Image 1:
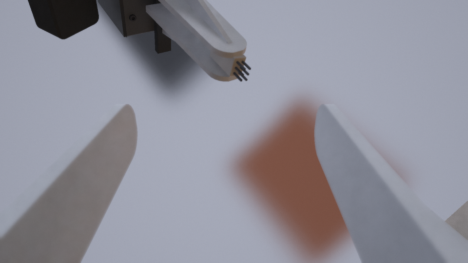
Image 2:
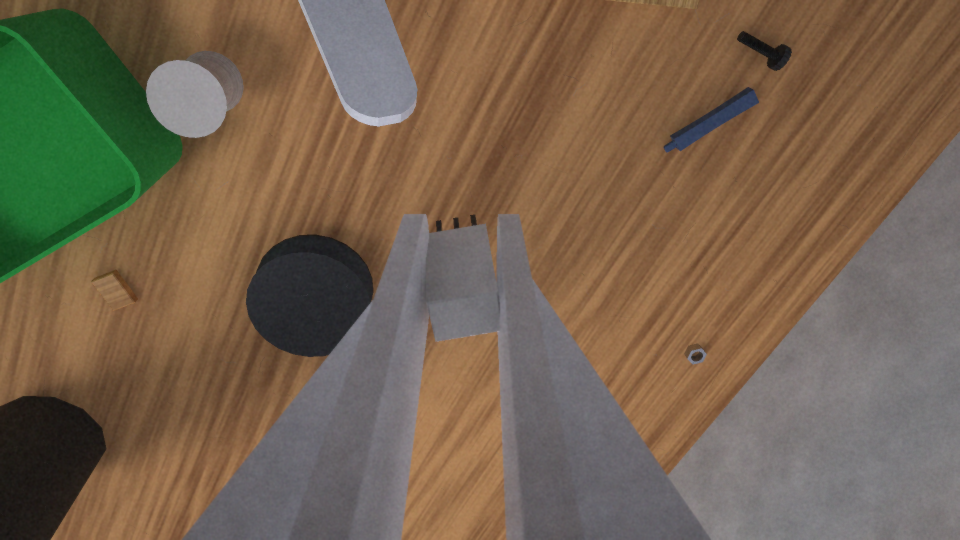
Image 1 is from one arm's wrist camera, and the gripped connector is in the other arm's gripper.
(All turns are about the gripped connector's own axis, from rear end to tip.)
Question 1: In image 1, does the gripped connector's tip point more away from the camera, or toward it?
Toward
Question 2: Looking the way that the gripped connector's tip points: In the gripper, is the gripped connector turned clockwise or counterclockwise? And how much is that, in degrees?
Counterclockwise, 9 degrees
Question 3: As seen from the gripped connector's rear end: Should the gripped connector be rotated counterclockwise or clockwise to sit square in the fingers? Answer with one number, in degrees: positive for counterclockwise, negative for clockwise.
-9
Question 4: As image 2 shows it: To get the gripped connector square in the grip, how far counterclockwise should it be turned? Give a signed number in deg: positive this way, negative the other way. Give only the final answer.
-9
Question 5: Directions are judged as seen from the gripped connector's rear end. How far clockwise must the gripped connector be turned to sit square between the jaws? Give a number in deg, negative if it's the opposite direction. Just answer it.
9
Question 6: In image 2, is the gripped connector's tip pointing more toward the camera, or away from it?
Away
